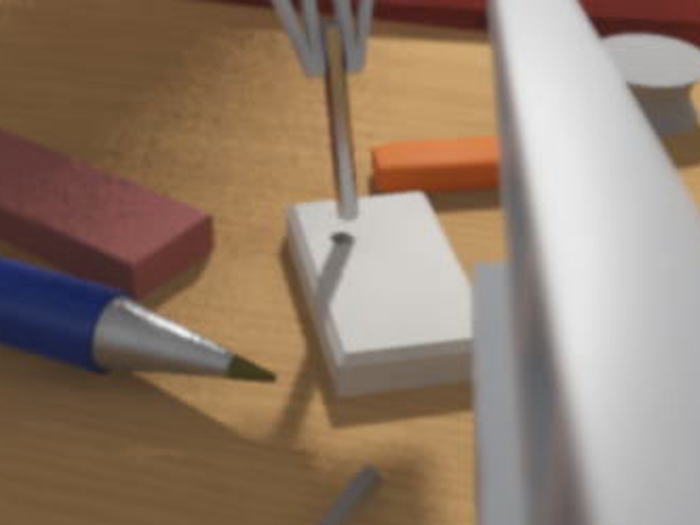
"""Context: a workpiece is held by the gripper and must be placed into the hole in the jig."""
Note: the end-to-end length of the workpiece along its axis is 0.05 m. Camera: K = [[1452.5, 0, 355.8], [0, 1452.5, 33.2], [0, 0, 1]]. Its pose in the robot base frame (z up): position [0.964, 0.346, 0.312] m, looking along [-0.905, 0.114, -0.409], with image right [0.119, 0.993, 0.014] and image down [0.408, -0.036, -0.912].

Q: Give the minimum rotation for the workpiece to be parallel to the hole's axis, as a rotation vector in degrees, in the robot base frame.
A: [-5, -1, 0]

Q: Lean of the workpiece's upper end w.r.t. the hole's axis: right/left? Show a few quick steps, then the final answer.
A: Tip at (348, 216)
50 mm back along its center line: (330, 23)
If it were straight, that would be at (351, 20)
The difference has a component of 21.0 px left
At about 4.56 px/mm, that's 21.0 / 4.56 = 4.6 mm
Its upper end leans asin(4.6 / 50) = 5° that way, so its tip points right
Final answer: left

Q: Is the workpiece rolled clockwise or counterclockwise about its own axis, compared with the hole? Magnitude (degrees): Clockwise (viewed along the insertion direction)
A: Unclear from this view: somewhere between 33° clockwise and 7° counterclockwise. I'd look again from closer, or from another side.

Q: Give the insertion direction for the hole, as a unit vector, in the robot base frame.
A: [0.00, 0.00, -1.00]

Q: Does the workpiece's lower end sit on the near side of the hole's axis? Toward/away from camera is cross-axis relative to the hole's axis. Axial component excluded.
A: no

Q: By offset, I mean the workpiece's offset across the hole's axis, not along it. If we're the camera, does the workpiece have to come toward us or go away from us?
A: toward us

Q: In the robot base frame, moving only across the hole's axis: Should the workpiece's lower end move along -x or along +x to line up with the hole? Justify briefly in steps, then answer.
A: Move right ≈ -1.7 mm, along [0.12, 0.99, 0.00]
Move to the far side ≈ -3.9 mm, along [-0.99, 0.12, 0.00]
x: -1.7 × 0.12 + -3.9 × -0.99 = 3.7 mm
Final answer: +x

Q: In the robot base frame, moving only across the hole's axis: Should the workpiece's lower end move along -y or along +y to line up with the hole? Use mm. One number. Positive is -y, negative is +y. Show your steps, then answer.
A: Move right ≈ -1.7 mm, along [0.12, 0.99, 0.00]
Move to the far side ≈ -3.9 mm, along [-0.99, 0.12, 0.00]
y: -1.7 × 0.99 + -3.9 × 0.12 = -2.2 mm
Final answer: 2.2
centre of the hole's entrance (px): (341, 238)
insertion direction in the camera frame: [-0.01, 0.91, 0.41]

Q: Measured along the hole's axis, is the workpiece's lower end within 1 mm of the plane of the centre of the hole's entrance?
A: no
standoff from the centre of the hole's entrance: 3.4 mm
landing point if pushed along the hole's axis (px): (348, 229)
